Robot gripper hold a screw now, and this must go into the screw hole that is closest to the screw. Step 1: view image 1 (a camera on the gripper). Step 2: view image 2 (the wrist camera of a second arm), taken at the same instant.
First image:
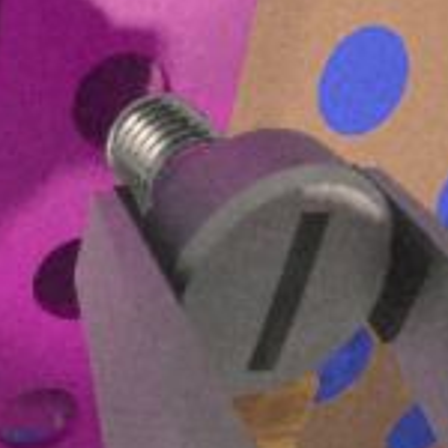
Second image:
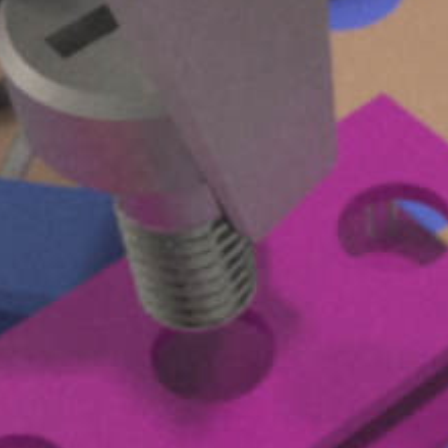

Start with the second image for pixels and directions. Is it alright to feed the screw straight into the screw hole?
Yes. It's lined up and straight, so slide it straight in.

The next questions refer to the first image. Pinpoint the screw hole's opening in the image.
[122, 103]

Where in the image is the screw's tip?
[153, 139]

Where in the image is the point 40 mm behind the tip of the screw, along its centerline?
[272, 276]

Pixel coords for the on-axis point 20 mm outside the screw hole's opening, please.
[167, 153]

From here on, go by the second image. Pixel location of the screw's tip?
[198, 287]

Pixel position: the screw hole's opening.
[213, 351]

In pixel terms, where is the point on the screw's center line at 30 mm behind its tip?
[161, 108]

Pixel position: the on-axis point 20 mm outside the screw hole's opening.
[193, 254]

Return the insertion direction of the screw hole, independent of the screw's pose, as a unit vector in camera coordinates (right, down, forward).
[0.06, 0.50, 0.86]

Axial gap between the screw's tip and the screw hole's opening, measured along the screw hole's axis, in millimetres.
14.1 mm

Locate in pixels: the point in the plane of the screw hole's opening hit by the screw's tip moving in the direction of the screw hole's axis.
[211, 353]

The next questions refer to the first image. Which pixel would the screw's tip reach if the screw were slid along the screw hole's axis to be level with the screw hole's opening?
[122, 105]

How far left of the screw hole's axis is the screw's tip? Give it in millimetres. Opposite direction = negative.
-0.1
